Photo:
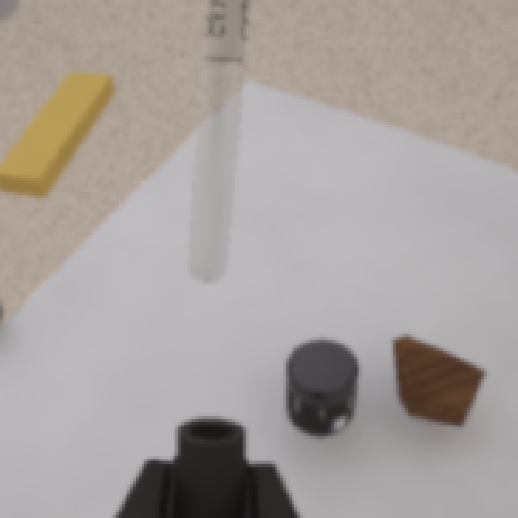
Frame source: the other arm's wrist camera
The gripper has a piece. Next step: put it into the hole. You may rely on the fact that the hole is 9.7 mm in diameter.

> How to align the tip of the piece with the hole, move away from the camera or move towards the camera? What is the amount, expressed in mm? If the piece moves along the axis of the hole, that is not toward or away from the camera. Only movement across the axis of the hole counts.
Towards, 6.1 mm
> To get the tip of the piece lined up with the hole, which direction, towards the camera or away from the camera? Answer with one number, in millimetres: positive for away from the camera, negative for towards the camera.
-6.1
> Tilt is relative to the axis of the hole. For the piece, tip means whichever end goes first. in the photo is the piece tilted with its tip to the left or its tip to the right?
left
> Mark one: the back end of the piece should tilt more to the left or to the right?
left
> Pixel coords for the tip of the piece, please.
[206, 282]
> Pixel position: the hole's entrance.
[211, 429]
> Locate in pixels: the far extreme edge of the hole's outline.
[211, 421]
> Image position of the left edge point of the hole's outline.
[189, 428]
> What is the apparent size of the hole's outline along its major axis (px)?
45 px
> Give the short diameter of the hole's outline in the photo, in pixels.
17 px
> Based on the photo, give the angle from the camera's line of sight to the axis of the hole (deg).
68°
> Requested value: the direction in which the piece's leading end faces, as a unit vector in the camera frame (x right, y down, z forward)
[-0.08, 0.99, 0.14]
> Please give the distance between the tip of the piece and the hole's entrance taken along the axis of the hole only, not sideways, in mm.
30.5 mm
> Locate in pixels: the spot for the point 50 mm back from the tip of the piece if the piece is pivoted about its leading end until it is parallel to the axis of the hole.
[214, 42]
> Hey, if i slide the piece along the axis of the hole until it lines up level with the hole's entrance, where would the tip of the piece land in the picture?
[202, 418]
